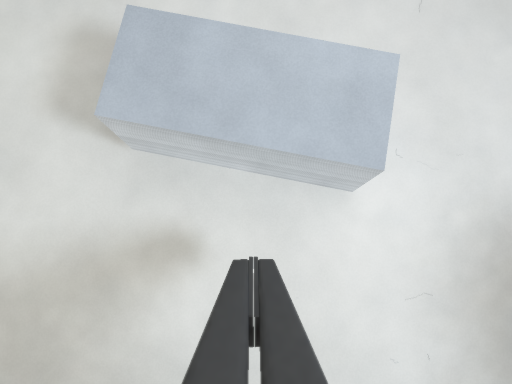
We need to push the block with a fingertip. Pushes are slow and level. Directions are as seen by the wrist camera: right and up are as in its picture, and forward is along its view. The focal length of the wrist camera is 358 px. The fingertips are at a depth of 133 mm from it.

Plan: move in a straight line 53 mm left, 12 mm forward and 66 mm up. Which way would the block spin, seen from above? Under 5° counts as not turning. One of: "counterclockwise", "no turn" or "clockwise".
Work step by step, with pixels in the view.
The push goes from (253, 270) to (123, 102).
In the view, it goes mostly up.
The center of mass is at (250, 107). Projected to the push's height, it's at (250, 97).
The push's line passes left of the center of mass.
Pushing up, left of the center of mass, turns it clockwise.
Answer: clockwise

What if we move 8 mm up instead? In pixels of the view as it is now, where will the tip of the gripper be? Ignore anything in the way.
(253, 248)
